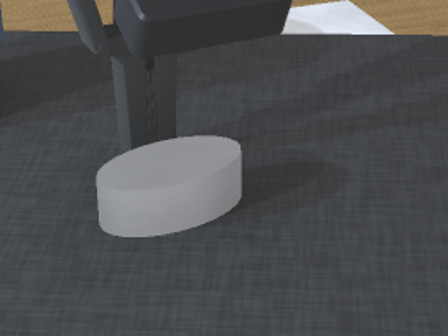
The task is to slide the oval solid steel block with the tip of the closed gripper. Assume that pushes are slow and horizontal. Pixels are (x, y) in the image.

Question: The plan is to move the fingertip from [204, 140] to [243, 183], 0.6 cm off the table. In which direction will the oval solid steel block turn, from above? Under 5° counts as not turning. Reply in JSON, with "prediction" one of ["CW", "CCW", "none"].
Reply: {"prediction": "CW"}
